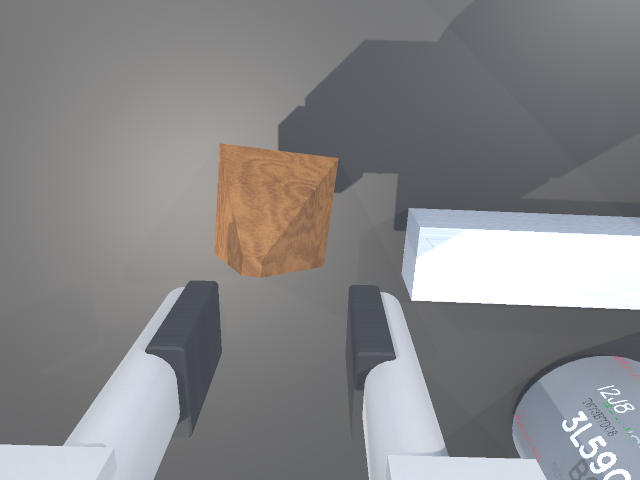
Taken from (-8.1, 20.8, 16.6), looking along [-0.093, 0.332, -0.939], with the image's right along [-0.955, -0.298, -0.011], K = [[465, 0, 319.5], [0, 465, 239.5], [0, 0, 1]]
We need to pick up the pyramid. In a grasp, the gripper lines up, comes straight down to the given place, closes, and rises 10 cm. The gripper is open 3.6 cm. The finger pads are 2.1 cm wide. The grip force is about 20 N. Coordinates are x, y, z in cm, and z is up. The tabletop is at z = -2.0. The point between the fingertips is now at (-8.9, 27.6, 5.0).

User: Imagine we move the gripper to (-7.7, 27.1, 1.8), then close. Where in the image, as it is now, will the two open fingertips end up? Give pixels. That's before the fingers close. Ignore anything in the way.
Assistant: (208, 249) and (313, 252)

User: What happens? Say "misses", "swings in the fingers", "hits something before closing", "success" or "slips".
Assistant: success
